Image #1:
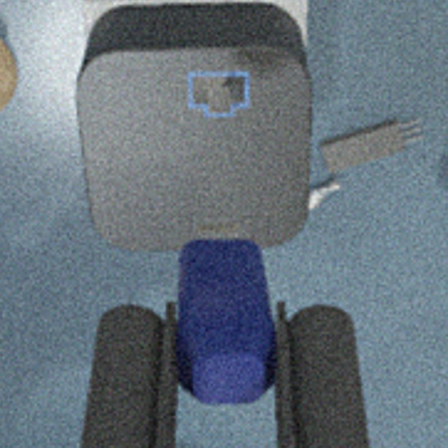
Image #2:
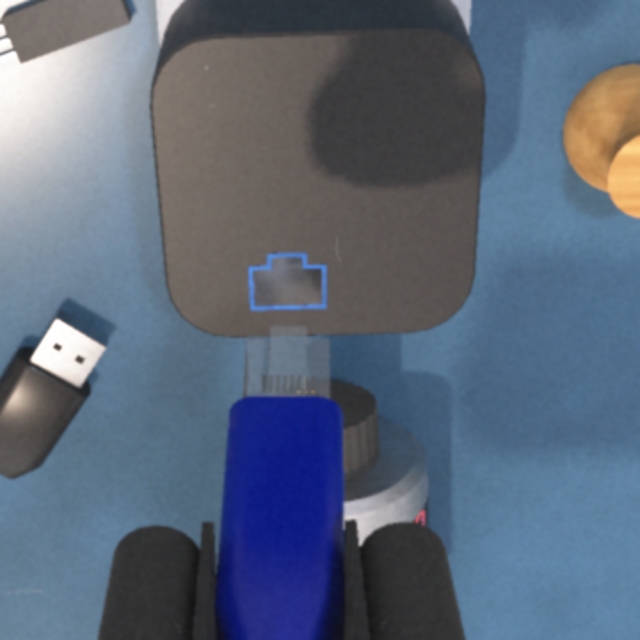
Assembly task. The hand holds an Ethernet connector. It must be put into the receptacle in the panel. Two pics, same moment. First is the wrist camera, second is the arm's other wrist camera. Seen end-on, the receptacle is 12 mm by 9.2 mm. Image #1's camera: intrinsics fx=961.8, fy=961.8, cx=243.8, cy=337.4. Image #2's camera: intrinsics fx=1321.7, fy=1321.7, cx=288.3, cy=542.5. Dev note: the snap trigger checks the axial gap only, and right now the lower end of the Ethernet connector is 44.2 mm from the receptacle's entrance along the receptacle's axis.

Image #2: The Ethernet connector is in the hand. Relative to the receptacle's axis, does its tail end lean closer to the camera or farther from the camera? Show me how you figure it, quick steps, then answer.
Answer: If it were straight, the Ethernet connector would be seen about 29° from end-on
It's seen about 40° from end-on
Its tail end leans 40 - 29 = 11° farther from the camera, so its tip points closer to the camera
So: farther
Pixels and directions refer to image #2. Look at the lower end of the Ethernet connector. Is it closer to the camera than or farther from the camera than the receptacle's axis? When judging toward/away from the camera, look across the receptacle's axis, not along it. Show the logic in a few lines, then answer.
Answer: Image #2: tip at [288, 355], receptacle at [287, 287]
Image #1: tip at [218, 239], receptacle at [218, 90]
Let g be the gap along the axis, d the offset away from image #2's camera, and s the offset to the right in image #2
s ≈ 0.1 mm
In image #2 it looks 9.4 mm out along the axis: 0.44 g + 0.9 d = 9.4
In image #1 it looks 28.1 mm out along the axis: 0.41 g - 0.91 d = 28.1
Solving: g = 44.0 mm, d = -11.1 mm
So: closer
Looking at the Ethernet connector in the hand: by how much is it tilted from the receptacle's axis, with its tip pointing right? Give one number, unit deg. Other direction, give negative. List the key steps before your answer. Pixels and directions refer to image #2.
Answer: Tip at [288, 355]
50 mm back along its center line: [279, 636]
If it were straight, that would be at [289, 576]
The difference has a component of 10.4 px left
At about 8.83 px/mm, that's 10.4 / 8.83 = 1.2 mm
Its tail end leans asin(1.2 / 50) = 1° that way, so its tip points right
So: 1
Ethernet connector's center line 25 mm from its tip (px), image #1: [222, 293]
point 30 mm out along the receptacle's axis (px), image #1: [219, 153]
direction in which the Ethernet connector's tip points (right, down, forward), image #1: [-0.05, -0.46, 0.89]
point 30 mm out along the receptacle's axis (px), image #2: [288, 374]
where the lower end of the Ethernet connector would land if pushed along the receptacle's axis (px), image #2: [288, 226]
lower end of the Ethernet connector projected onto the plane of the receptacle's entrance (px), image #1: [218, 135]
